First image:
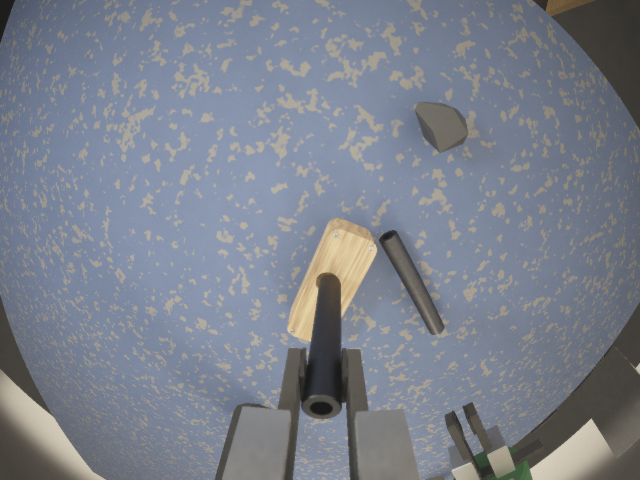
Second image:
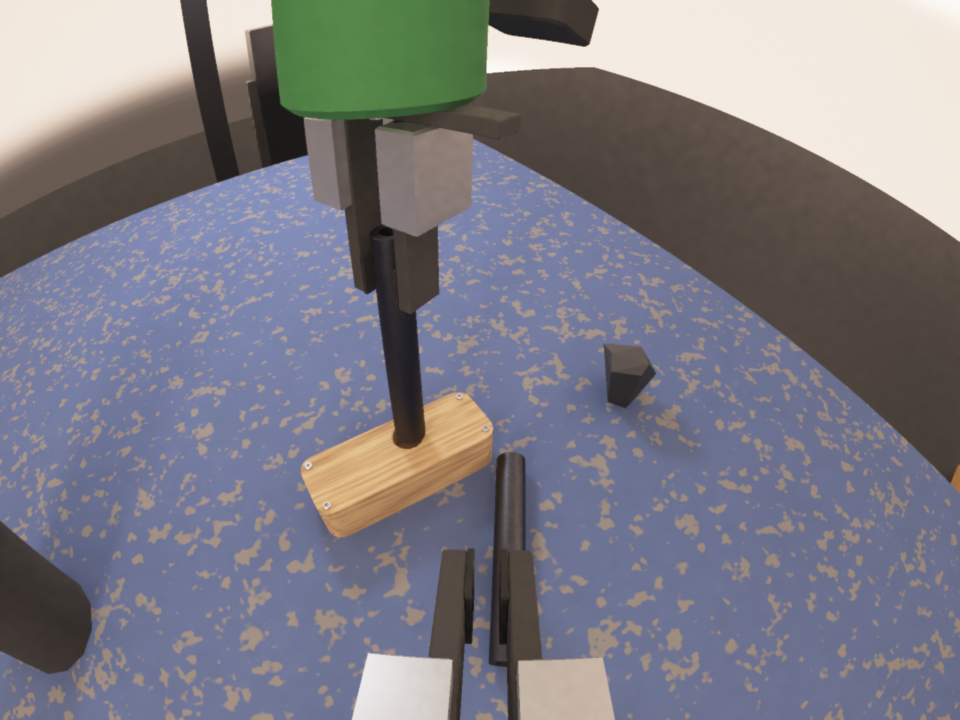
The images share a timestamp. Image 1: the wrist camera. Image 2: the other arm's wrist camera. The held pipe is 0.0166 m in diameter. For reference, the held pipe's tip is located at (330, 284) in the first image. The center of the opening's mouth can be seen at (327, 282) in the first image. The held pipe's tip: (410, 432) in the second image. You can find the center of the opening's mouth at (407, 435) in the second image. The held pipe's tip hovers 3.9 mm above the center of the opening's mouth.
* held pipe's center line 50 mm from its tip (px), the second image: (402, 361)
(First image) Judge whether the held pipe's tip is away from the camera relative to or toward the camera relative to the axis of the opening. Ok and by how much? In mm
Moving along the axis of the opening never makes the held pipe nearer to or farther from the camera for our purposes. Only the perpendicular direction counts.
toward, 1 mm
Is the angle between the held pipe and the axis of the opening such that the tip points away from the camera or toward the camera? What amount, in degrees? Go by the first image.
away, 4°
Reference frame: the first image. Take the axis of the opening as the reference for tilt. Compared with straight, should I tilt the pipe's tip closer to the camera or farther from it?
Closer to the camera.
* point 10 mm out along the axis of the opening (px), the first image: (327, 289)
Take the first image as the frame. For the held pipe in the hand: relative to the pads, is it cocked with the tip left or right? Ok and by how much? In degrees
right, 2°
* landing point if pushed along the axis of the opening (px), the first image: (329, 282)
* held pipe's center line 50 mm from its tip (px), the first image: (327, 320)
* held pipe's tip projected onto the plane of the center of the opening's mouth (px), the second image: (411, 436)
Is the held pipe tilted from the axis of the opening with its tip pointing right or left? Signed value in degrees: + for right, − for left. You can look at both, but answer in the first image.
2
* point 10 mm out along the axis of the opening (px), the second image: (405, 424)
